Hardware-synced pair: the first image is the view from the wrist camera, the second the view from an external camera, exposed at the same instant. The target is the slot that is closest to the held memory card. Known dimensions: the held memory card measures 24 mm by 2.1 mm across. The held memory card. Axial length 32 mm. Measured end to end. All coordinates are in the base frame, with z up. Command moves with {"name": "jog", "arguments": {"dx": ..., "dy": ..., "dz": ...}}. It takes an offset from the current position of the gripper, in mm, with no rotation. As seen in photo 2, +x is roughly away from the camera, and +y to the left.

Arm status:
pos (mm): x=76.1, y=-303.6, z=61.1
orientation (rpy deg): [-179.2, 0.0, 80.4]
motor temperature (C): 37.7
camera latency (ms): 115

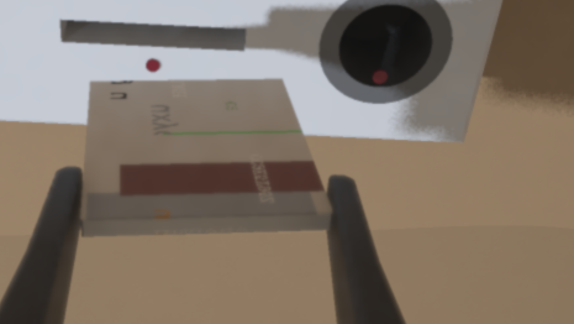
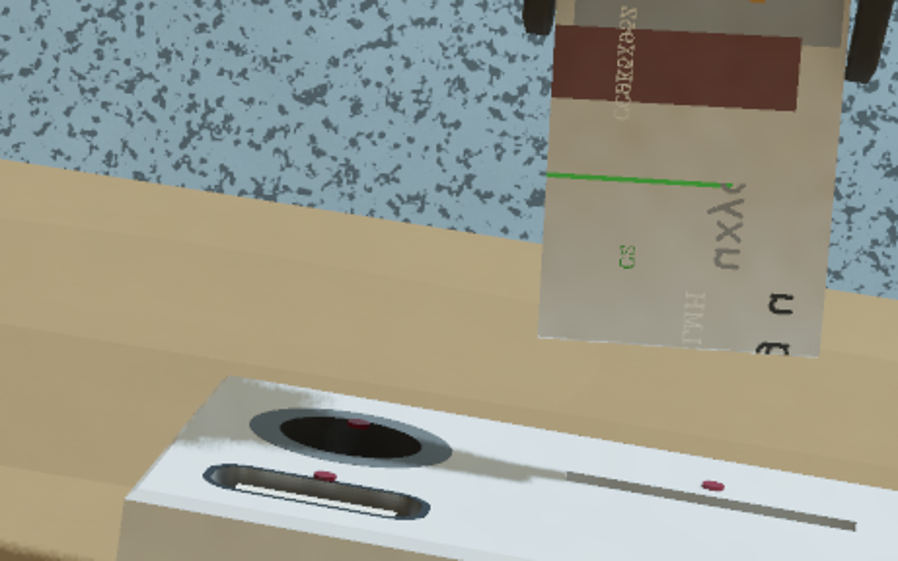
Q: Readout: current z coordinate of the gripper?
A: 61.1 mm

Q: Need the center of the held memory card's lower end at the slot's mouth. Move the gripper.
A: {"name": "jog", "arguments": {"dx": -0.8, "dy": -5.0, "dz": -13.3}}

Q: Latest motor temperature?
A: 37.7 C
